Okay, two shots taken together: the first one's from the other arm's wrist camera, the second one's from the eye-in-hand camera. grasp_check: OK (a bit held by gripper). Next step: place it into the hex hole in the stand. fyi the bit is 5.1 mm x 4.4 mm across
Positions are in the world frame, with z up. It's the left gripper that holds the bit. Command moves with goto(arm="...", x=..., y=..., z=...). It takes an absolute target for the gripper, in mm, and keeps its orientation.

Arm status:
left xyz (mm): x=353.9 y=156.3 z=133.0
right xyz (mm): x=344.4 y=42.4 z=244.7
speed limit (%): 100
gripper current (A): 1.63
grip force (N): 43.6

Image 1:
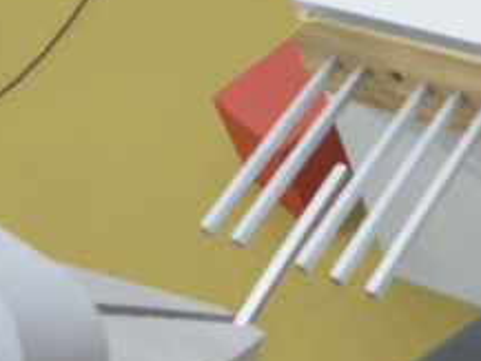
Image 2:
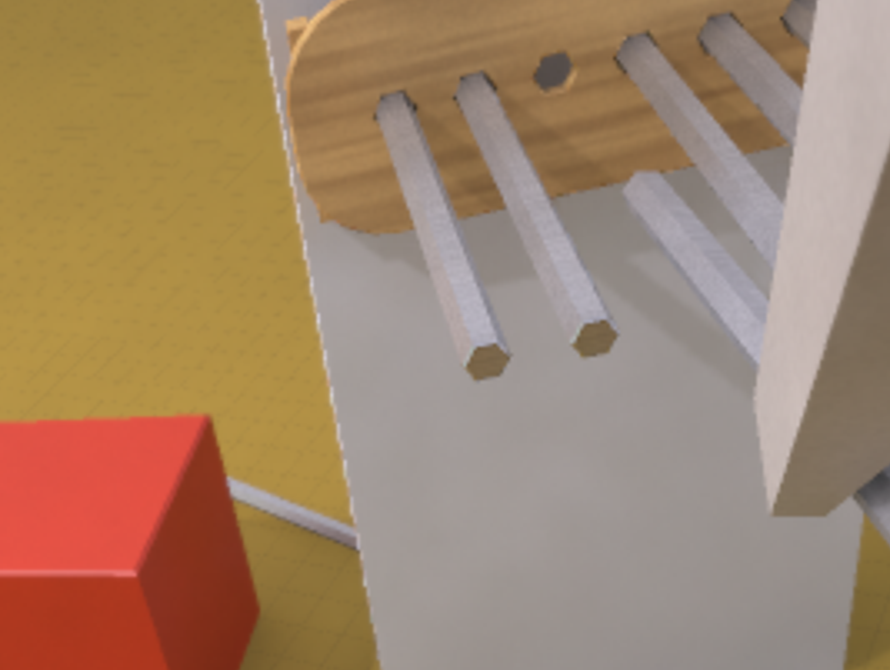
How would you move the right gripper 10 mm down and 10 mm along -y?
goto(arm="right", x=344.4, y=32.4, z=234.7)
